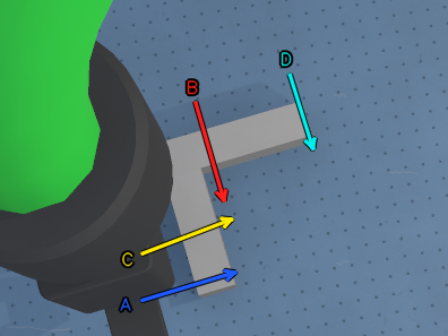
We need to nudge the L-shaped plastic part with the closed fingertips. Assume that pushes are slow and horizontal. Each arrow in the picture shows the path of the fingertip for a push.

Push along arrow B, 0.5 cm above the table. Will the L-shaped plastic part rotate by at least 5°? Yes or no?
No
